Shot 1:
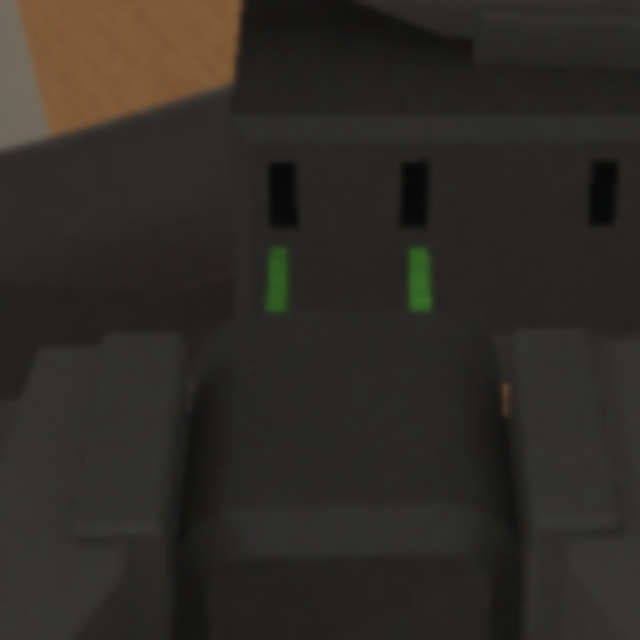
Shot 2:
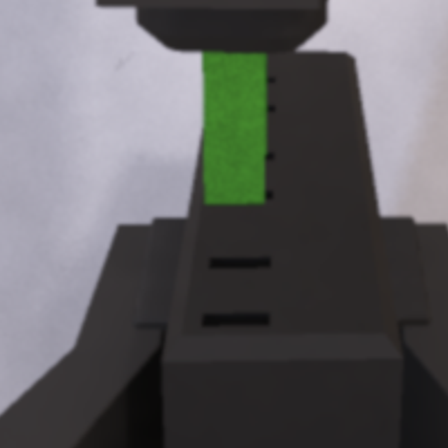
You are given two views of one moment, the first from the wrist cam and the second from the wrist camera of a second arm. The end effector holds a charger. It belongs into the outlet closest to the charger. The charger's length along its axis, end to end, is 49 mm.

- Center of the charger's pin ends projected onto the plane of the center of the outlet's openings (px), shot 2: (238, 289)
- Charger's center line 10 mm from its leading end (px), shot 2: (236, 95)
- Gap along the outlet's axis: 14.5 mm
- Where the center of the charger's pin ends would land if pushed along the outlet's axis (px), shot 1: (348, 195)
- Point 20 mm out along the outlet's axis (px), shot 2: (236, 132)
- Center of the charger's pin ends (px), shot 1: (348, 274)

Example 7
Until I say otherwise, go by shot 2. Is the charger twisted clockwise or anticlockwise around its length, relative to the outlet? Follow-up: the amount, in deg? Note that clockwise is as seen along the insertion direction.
0°
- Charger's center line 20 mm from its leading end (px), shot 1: (349, 401)
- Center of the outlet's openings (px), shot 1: (348, 195)
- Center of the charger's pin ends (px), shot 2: (237, 177)

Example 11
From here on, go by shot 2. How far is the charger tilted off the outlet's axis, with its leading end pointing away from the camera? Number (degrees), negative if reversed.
0
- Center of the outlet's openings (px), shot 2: (238, 289)
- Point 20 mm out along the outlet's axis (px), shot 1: (349, 307)
